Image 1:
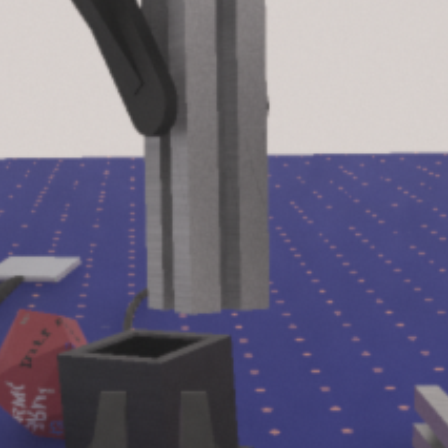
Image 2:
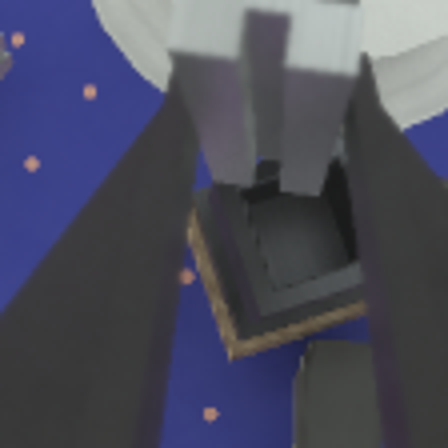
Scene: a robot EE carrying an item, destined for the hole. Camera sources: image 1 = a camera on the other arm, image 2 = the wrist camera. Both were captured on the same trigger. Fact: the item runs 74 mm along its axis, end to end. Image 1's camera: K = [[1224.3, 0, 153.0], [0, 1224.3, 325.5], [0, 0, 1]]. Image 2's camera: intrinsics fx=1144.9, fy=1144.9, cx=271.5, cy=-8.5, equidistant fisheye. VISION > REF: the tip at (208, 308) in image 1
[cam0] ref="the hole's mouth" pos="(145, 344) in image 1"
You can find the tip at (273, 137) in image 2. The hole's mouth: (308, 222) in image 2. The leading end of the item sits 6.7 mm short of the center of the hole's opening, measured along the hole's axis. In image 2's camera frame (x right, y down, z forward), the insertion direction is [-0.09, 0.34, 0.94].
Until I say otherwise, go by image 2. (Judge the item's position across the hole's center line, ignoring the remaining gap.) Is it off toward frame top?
Yes
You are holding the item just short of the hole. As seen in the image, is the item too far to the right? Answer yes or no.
No
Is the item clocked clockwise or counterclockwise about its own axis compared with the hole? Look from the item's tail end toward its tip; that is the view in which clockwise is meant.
Clockwise
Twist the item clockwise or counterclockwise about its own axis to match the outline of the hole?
Counterclockwise
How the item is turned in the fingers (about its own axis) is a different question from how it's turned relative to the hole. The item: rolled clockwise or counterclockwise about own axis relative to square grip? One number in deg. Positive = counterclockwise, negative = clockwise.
-8.0
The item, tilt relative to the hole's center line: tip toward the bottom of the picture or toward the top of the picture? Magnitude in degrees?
2.4° up
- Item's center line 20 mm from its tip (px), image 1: (205, 188)
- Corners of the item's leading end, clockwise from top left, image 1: (148, 307), (223, 302), (269, 308), (191, 314)
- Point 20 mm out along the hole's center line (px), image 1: (135, 231)
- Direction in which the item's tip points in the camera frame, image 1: [0.02, 0.99, 0.11]
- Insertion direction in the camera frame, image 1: [0.08, 0.98, 0.19]
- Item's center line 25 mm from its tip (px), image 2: (273, 100)
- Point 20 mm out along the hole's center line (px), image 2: (327, 200)
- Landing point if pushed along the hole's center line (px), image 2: (269, 147)
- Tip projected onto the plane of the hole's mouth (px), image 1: (210, 346)
